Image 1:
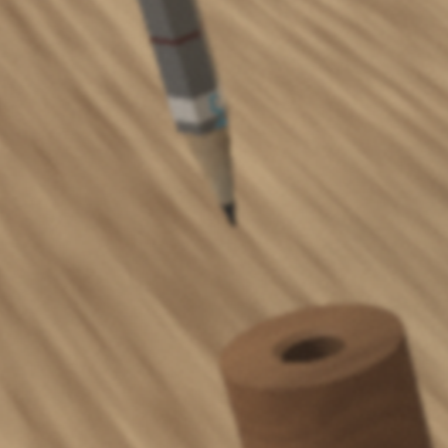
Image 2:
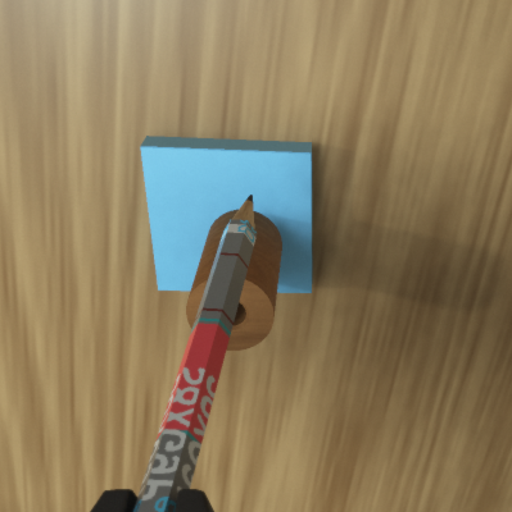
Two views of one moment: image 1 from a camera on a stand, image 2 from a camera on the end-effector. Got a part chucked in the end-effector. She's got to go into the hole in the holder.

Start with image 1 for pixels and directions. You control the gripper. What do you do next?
Swing the part's back end 9° away from the camera, pivoting on its leading end. Shift the part 5.8 mm right and 36.5 mm toward the camera. Then slide it straight in.
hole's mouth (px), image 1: (312, 344)
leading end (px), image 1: (234, 225)
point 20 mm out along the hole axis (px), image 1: (274, 202)
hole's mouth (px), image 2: (230, 314)
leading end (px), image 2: (251, 195)
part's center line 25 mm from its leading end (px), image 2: (234, 252)
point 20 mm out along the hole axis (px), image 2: (222, 353)
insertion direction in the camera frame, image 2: [-0.08, -0.56, 0.82]
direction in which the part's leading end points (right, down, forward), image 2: [0.00, -0.67, 0.74]
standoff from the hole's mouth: 3.5 mm
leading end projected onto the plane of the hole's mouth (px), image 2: (252, 190)
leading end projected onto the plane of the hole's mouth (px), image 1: (240, 248)
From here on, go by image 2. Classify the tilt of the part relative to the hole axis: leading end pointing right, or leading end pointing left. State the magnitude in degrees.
2° right
